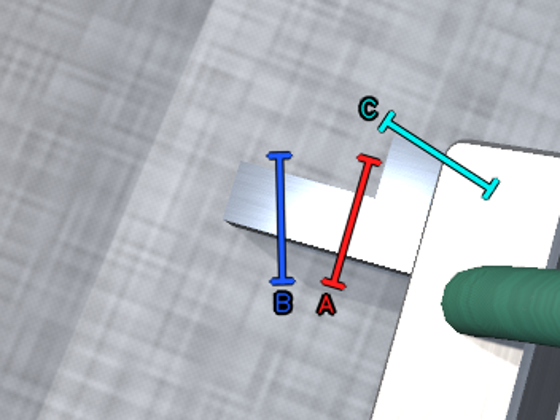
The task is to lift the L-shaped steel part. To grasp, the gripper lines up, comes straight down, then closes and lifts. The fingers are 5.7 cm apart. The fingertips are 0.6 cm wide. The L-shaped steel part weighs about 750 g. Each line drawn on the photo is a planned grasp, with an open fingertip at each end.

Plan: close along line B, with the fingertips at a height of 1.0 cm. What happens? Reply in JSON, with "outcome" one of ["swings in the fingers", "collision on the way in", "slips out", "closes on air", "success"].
{"outcome": "swings in the fingers"}
